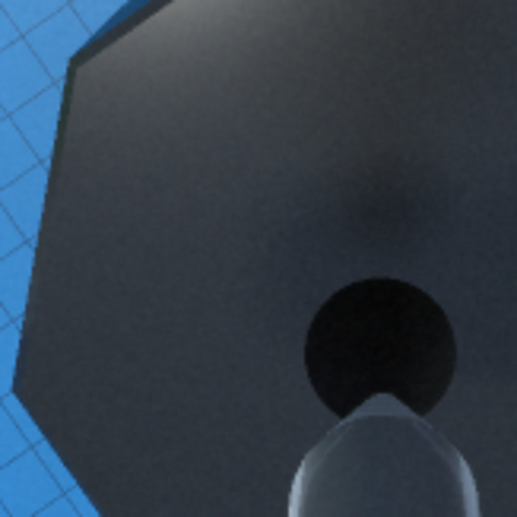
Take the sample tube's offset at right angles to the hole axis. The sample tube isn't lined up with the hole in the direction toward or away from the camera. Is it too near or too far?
Too near
